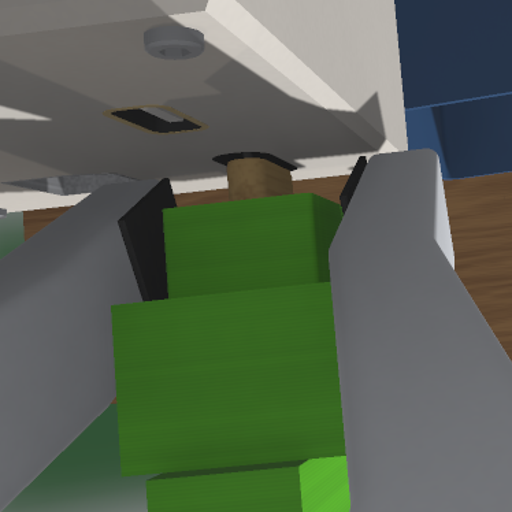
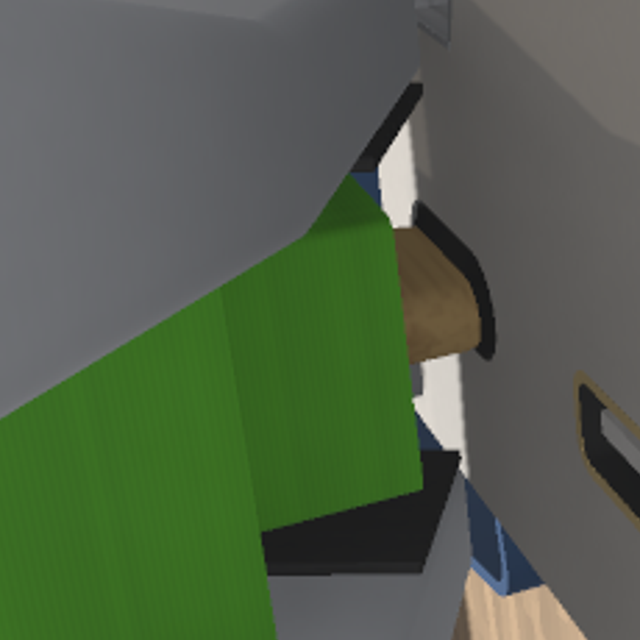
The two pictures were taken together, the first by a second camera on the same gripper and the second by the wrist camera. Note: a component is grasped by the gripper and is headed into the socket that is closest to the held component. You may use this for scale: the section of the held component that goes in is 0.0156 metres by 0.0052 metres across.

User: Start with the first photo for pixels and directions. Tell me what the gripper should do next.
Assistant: It's lined up and straight, so push it straight in.
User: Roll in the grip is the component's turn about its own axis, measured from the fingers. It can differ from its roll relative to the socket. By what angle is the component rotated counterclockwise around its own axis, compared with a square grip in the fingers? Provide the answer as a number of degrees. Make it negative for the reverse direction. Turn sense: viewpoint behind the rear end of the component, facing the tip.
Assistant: 0
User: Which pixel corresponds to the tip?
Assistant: (260, 167)
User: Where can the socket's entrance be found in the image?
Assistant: (257, 164)
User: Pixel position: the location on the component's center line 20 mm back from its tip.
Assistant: (272, 313)
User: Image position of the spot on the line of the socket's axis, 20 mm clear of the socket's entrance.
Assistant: (268, 309)
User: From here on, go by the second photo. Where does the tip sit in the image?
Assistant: (444, 284)
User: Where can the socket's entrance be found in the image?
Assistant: (451, 277)
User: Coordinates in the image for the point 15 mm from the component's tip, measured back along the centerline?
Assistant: (226, 331)
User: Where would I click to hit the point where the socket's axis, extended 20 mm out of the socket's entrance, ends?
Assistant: (154, 340)
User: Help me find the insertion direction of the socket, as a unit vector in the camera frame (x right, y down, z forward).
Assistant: [0.89, -0.20, 0.41]
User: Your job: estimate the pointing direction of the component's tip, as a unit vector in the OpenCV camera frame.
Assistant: [0.89, -0.20, 0.41]
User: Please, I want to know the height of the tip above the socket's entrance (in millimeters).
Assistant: 0.5
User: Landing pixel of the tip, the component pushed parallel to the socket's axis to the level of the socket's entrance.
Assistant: (451, 283)
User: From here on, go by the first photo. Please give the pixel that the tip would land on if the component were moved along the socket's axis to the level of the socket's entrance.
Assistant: (260, 163)
